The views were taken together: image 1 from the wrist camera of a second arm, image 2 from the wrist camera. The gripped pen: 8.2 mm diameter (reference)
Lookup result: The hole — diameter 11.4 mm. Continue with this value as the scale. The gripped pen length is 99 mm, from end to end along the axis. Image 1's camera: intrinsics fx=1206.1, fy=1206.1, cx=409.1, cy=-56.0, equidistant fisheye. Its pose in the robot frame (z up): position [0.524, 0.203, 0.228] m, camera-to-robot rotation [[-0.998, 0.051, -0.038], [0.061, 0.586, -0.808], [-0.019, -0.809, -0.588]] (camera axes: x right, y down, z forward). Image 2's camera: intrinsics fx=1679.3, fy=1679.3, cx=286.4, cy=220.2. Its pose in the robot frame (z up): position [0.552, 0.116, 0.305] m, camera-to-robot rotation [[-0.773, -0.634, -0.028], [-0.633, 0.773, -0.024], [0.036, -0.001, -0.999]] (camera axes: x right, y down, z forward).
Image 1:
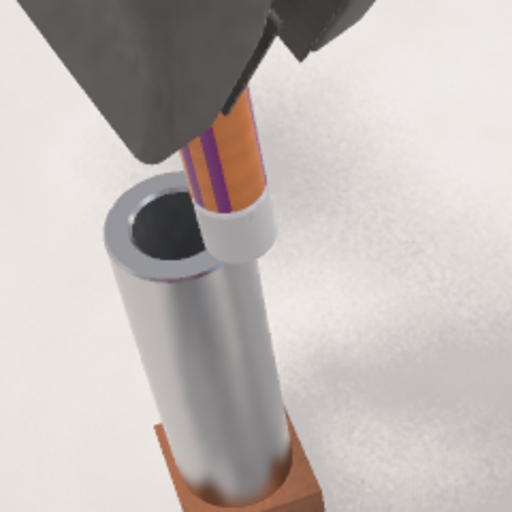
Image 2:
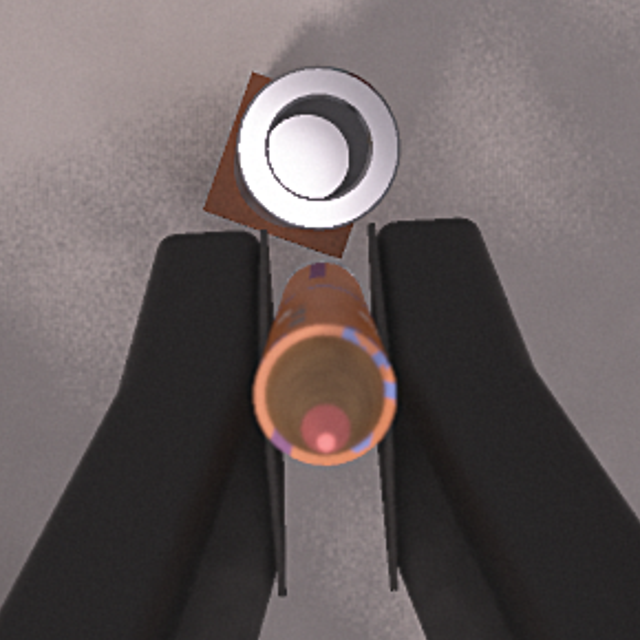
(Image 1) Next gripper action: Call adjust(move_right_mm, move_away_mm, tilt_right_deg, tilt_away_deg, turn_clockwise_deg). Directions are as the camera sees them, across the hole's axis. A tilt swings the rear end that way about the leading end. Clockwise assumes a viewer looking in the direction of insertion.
adjust(-7.2, 14.7, 2, 3, 0)
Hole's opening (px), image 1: [175, 222]
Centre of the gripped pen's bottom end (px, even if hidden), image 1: [241, 239]
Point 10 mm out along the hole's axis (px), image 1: [162, 168]
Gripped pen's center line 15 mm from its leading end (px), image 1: [220, 150]
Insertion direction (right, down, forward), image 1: [0.02, 0.81, 0.59]
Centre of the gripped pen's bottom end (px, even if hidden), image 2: [322, 296]
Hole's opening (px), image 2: [318, 147]
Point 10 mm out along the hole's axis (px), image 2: [323, 143]
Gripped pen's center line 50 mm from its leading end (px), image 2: [323, 342]
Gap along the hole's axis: 11.5 mm
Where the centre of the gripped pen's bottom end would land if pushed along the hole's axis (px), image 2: [316, 291]
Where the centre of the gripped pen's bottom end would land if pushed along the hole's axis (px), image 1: [253, 301]
